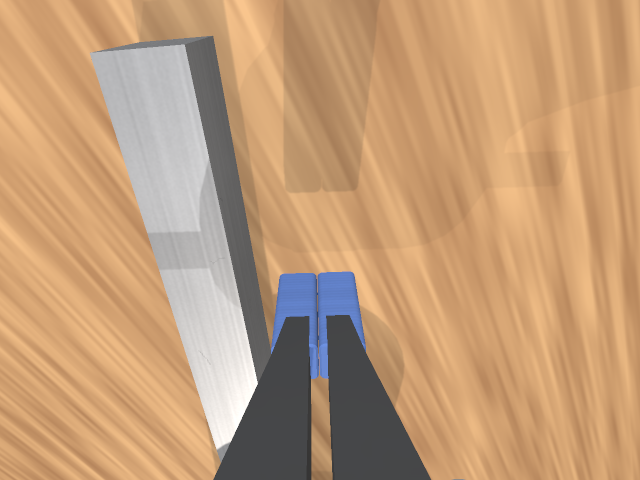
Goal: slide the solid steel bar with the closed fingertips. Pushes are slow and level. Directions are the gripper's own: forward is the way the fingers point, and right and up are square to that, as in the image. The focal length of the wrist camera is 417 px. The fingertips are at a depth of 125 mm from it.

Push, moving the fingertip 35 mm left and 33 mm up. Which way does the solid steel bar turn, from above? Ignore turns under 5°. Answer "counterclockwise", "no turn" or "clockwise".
counterclockwise

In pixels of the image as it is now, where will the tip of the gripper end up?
(179, 187)

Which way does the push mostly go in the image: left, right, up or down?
left

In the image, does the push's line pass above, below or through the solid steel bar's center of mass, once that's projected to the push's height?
Above it

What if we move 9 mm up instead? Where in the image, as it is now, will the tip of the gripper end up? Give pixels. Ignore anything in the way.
(316, 261)
